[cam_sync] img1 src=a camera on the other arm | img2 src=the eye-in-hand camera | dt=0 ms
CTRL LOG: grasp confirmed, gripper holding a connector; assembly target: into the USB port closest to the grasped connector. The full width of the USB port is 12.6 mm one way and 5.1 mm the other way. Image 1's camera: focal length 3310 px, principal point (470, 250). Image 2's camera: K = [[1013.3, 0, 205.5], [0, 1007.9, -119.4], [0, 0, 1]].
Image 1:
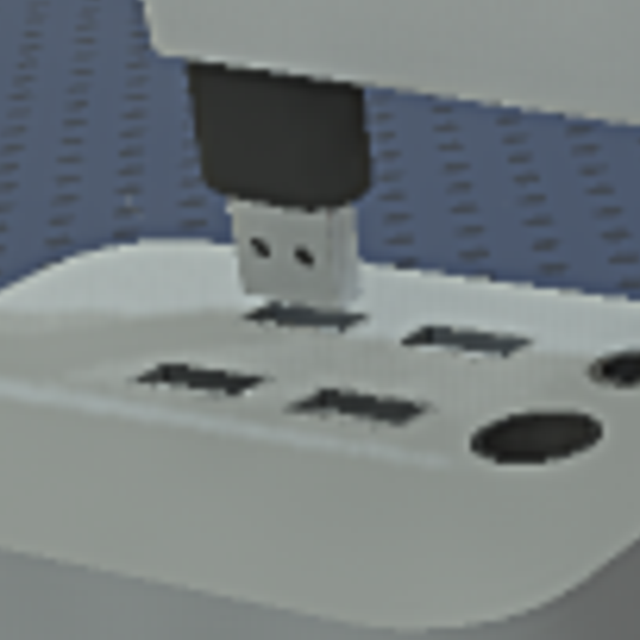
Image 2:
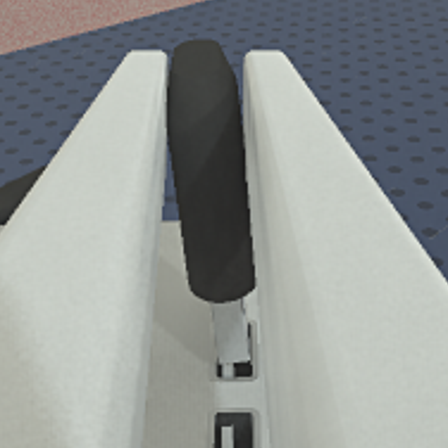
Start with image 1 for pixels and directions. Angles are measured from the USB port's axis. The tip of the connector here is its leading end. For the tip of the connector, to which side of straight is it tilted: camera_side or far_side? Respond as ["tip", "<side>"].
["tip", "far_side"]
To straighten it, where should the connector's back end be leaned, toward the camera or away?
It should be leaned away from the camera.
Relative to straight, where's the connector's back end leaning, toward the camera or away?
It's leaning toward the camera.
